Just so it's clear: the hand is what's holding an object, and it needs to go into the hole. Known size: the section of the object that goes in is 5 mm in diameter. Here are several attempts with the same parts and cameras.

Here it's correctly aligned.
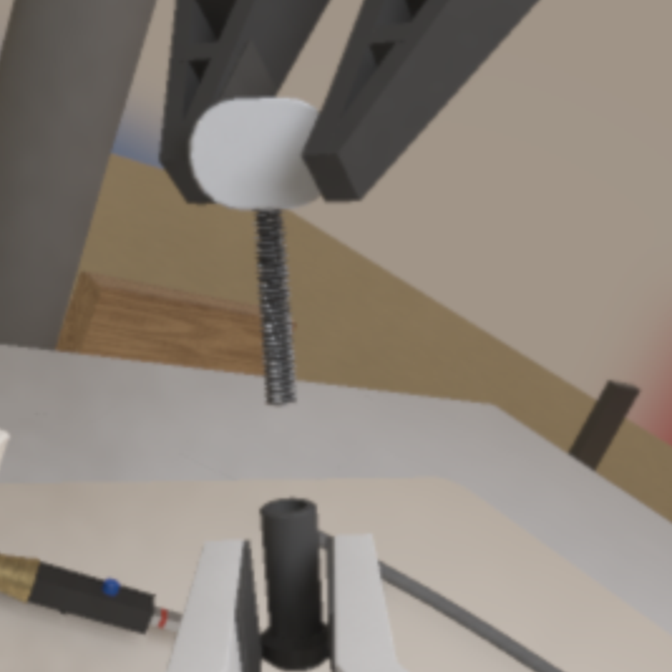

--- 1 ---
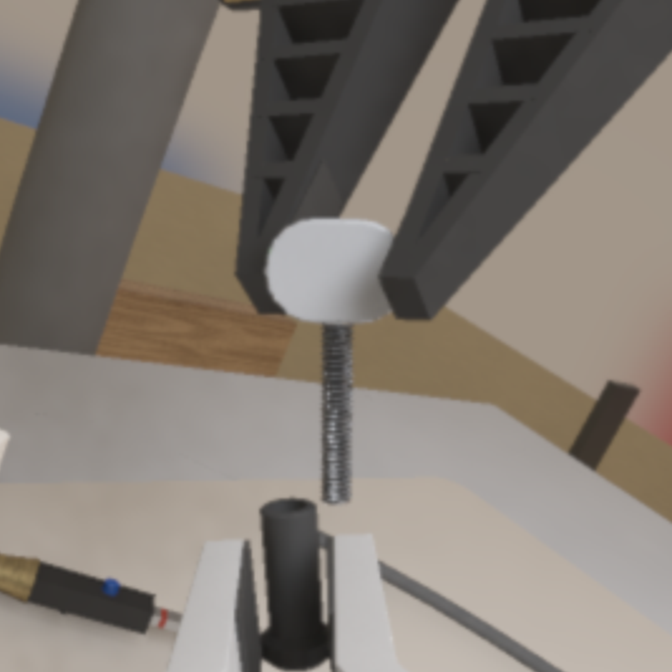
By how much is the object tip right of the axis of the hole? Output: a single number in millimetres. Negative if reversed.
7.5
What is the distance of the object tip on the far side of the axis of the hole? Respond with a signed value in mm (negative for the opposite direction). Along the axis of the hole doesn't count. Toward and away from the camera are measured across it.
0.4
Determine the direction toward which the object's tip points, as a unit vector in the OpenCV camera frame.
[-0.02, 0.93, 0.37]
